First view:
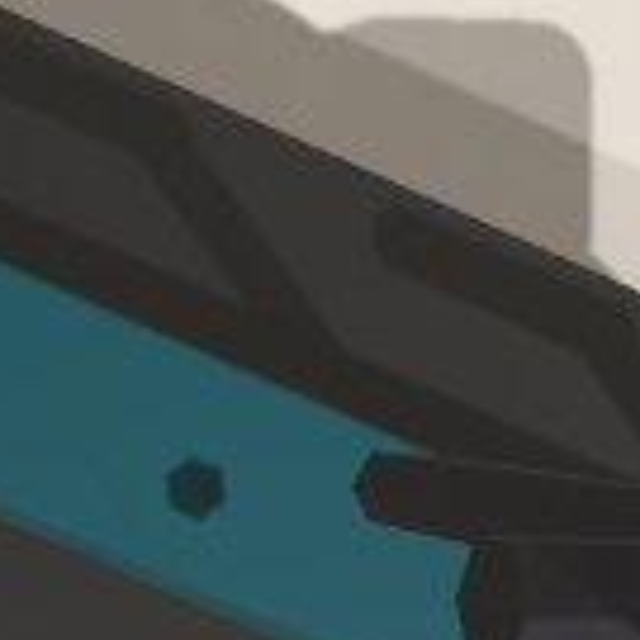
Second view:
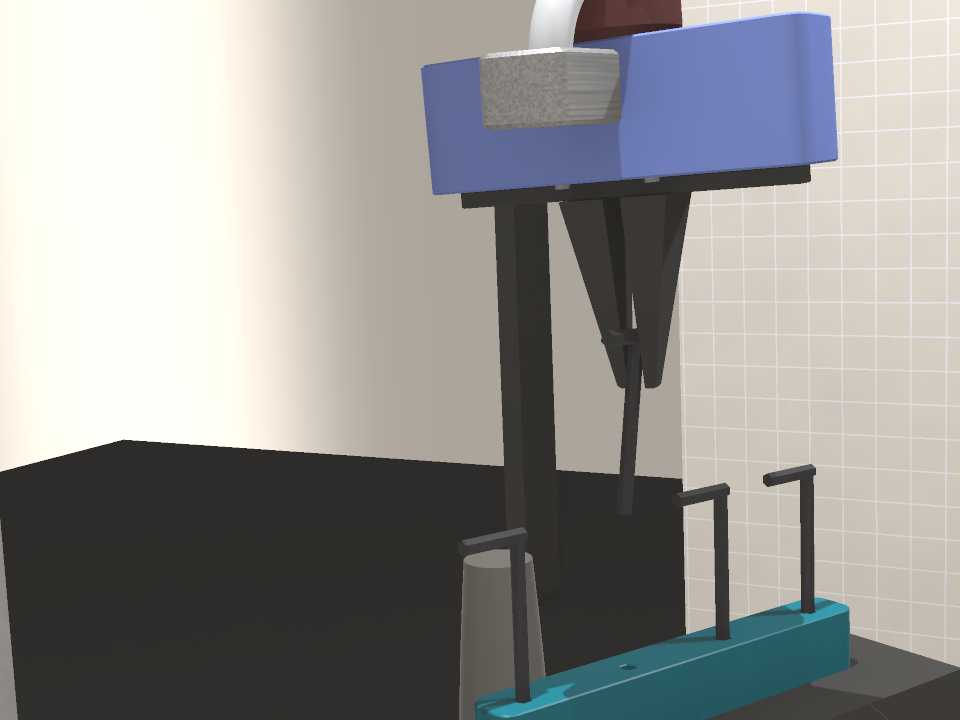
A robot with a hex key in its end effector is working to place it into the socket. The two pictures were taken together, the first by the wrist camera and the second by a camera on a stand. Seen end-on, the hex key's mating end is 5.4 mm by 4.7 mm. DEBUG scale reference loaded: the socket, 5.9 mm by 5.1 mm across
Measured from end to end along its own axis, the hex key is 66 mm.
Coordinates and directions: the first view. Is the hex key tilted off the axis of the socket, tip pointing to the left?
yes
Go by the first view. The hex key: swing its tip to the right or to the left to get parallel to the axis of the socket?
right
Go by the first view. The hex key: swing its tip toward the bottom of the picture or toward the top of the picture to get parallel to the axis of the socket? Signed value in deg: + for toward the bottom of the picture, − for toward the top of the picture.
+4
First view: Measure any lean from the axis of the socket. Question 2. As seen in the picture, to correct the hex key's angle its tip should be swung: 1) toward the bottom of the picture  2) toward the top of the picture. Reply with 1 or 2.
1
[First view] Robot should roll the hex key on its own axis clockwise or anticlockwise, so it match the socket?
clockwise
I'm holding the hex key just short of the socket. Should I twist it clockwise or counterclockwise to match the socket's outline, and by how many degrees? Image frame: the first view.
Clockwise, 22 degrees.
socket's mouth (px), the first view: x=195, y=487
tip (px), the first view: x=387, y=486
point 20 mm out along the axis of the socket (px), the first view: x=249, y=487
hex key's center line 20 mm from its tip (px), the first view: x=524, y=511
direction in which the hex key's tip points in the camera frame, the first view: [-0.11, -0.07, 0.99]
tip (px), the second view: x=624, y=513
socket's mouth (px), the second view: x=628, y=667
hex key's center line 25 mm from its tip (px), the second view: x=629, y=444
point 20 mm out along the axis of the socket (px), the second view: x=626, y=613
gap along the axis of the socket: 56.5 mm
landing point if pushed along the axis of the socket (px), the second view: x=628, y=667
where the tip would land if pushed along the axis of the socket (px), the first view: x=195, y=486
